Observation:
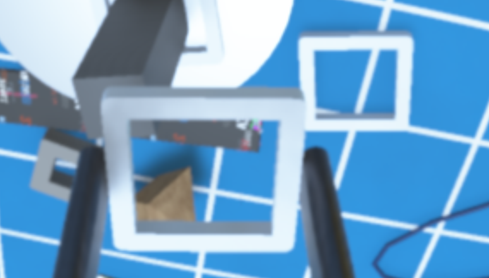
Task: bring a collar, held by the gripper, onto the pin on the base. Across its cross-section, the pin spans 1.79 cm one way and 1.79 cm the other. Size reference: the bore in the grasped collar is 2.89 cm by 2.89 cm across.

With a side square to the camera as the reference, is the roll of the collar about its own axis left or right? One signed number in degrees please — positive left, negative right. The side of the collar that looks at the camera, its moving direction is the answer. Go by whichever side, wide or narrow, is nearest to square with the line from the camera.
+0.9

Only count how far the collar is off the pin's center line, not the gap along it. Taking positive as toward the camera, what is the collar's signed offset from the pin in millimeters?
+15 mm

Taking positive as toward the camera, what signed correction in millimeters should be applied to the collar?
-15 mm

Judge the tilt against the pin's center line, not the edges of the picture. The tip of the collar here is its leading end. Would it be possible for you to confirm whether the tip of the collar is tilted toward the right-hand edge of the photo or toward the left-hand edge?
It is tilted toward the left-hand edge.

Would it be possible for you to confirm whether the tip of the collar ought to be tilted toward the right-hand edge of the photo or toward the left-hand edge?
It ought to be tilted toward the right-hand edge.

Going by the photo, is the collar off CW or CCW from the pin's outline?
It's off 8.2° CW.

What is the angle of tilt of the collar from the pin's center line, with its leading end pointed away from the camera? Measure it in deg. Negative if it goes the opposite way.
+4.1

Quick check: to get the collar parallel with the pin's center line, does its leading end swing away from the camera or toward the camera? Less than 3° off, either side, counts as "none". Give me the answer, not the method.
toward

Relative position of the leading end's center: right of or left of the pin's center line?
right

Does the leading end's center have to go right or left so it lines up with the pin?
left

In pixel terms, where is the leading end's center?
(204, 167)

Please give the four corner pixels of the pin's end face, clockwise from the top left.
(71, 79), (142, 74), (155, 136), (87, 139)

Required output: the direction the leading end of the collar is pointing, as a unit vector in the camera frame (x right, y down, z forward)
[0.01, -0.59, 0.81]

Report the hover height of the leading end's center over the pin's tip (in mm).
30 mm

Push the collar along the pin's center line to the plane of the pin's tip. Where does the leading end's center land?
(221, 87)

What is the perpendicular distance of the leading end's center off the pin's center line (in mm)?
28 mm
